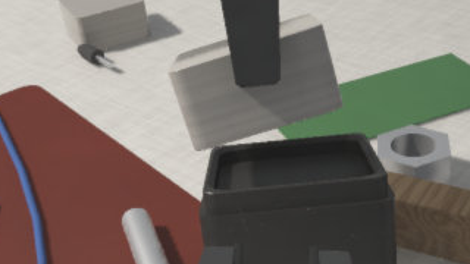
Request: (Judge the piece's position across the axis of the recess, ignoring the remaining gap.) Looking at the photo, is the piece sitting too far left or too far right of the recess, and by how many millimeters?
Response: Too far left, 7 mm
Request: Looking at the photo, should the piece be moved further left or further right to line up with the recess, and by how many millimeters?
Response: Further right, 7 mm
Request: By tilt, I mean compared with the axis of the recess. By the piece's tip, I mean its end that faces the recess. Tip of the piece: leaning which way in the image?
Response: Right
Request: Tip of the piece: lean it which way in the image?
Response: Left
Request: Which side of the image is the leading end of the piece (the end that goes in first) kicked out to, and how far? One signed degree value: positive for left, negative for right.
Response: -11°
